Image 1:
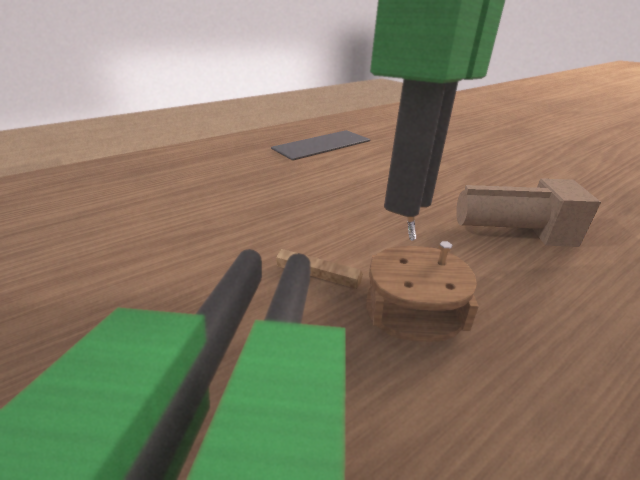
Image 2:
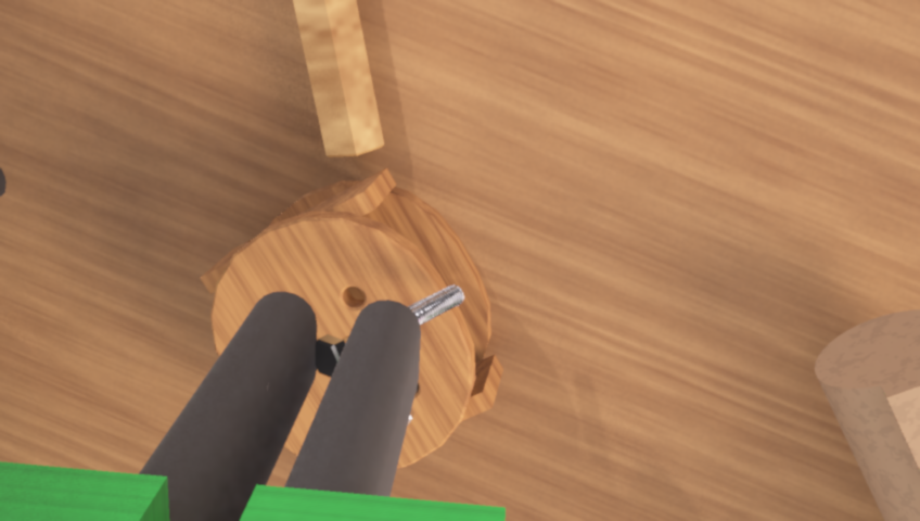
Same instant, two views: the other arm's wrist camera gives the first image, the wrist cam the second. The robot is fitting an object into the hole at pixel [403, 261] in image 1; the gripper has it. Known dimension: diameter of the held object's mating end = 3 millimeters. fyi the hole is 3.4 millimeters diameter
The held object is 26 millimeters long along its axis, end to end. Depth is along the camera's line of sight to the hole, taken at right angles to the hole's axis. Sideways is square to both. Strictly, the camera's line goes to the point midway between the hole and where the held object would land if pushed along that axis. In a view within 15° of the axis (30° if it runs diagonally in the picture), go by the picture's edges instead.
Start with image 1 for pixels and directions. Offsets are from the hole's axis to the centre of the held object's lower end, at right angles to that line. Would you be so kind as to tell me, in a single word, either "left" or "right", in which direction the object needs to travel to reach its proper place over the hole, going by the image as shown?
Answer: left
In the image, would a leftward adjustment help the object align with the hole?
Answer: Yes
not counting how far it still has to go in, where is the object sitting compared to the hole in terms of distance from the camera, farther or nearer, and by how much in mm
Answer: farther, 15.7 mm
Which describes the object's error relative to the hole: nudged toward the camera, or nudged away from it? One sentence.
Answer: It's nudged away from the camera.
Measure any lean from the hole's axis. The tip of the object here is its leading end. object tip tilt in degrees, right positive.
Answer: 8
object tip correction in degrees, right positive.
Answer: -8
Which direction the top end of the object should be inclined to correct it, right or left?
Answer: It should be inclined to the right.
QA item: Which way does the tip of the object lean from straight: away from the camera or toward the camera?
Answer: The tip leans 26° away from the camera.
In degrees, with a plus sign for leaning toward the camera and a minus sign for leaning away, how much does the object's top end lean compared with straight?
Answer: +26°
